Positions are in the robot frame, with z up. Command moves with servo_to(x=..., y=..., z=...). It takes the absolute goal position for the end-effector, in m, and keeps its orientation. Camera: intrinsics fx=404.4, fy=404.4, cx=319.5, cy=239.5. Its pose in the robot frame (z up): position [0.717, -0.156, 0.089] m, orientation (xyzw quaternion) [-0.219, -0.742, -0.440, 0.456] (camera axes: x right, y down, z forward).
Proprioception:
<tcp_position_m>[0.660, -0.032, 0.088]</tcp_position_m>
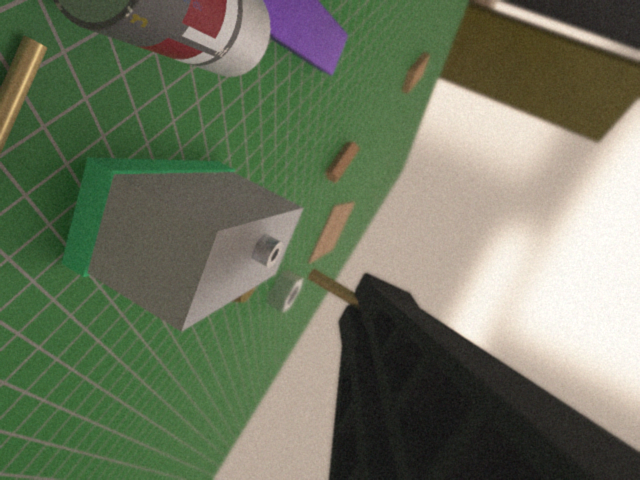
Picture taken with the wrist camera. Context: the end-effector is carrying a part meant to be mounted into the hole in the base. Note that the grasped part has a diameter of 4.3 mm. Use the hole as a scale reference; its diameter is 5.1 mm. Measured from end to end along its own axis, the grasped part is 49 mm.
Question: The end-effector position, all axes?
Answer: [0.660, -0.032, 0.088]
